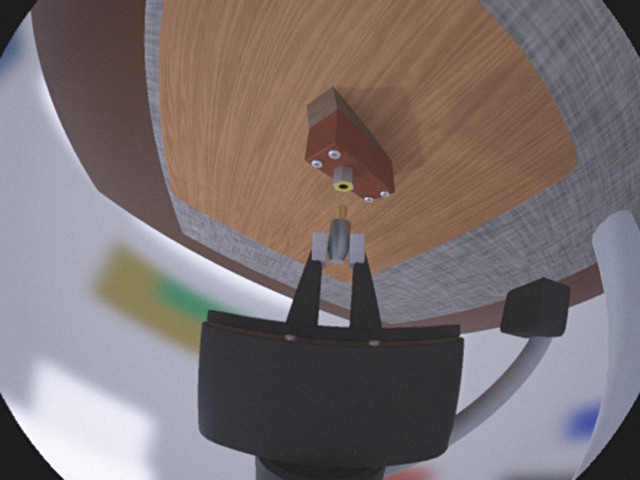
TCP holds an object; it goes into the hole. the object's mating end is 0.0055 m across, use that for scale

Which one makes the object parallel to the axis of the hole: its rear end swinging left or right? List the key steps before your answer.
Tip at [342, 206]
30 mm back along its center line: [337, 256]
If it were straight, that would be at [340, 258]
The difference has a component of 3.1 px left
At about 1.98 px/mm, that's 3.1 / 1.98 = 1.6 mm
Its rear end leans asin(1.6 / 30) = 3° that way, so its tip points right
So: Right
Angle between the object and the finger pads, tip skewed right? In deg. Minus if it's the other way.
3
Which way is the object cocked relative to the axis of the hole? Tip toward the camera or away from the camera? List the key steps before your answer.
Tip at [342, 206]
30 mm back along its center line: [337, 256]
If it were straight, that would be at [340, 258]
The difference has a component of 1.4 px toward the camera
At about 0.48 px/mm, that's 1.4 / 0.48 = 2.9 mm
Its rear end leans asin(2.9 / 30) = 6° that way, so its tip points away from the camera
So: Away
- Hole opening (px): [343, 186]
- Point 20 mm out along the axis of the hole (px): [342, 217]
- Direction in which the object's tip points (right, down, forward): [0.14, -0.88, 0.46]
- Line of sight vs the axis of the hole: 58°
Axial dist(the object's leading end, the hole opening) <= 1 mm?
No
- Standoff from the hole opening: 12.6 mm
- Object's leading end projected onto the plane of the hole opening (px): [343, 187]
